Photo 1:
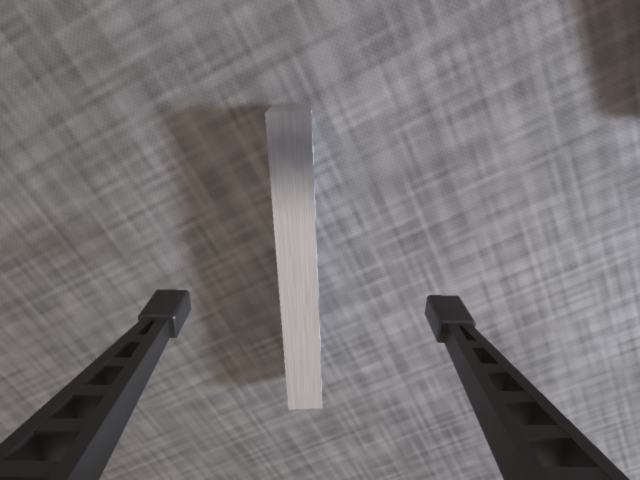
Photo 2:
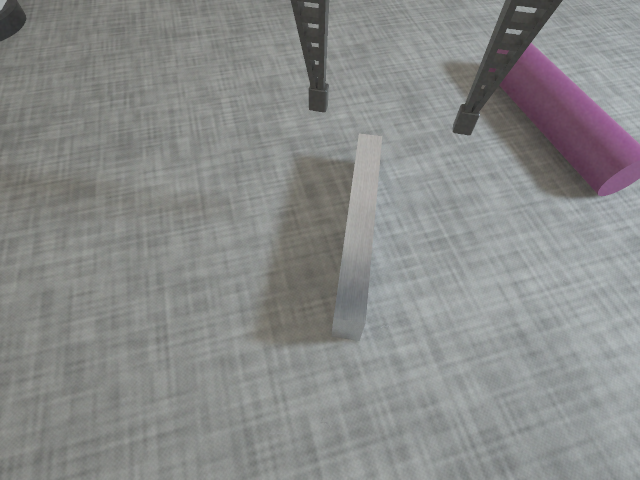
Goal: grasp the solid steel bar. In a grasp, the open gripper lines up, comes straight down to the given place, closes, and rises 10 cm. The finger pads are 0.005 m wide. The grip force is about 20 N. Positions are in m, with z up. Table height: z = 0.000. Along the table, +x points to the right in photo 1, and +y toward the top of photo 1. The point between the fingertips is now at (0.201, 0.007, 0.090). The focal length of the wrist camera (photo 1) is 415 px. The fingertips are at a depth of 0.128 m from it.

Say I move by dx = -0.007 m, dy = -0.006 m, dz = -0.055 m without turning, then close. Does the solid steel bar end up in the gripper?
No.

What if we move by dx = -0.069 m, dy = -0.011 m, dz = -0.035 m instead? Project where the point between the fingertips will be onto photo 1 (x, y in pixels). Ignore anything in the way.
(136, 280)

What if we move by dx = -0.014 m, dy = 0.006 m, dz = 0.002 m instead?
(260, 288)

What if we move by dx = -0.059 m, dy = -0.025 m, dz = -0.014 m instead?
(146, 342)

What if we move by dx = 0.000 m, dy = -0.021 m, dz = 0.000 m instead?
(309, 358)

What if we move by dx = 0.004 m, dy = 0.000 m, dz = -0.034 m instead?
(320, 256)

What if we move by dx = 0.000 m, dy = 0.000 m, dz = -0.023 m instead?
(309, 268)

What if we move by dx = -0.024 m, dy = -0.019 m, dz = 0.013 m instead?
(227, 383)

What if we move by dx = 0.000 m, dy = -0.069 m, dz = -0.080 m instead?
(312, 335)
